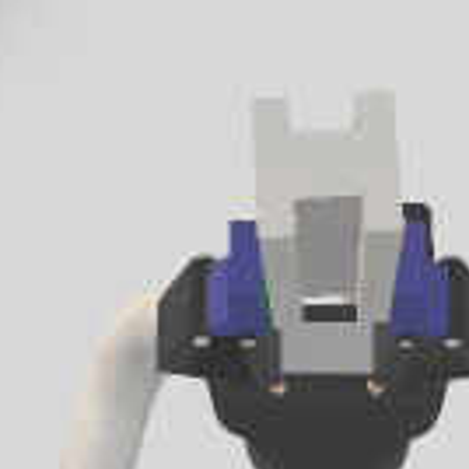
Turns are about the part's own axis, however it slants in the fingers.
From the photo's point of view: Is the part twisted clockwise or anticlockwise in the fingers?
anticlockwise
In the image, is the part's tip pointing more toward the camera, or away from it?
toward
